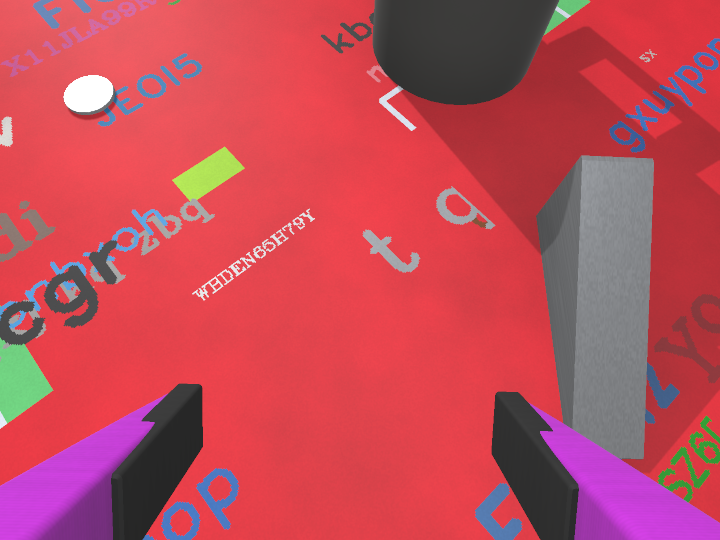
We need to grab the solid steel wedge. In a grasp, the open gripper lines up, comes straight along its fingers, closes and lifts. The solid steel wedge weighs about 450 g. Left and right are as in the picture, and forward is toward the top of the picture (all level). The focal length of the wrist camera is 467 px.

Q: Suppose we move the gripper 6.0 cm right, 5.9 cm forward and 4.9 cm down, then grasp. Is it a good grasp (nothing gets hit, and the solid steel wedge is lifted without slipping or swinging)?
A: No
